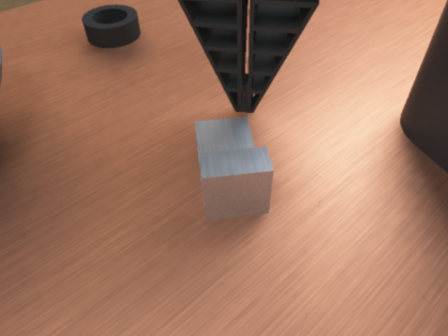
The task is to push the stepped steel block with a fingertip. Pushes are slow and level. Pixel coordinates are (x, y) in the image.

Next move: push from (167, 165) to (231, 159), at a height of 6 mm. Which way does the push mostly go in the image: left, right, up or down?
right

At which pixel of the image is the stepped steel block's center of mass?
(230, 168)

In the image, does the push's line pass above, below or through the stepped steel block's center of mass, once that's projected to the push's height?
Above it

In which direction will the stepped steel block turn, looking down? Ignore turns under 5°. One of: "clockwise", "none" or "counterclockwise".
clockwise
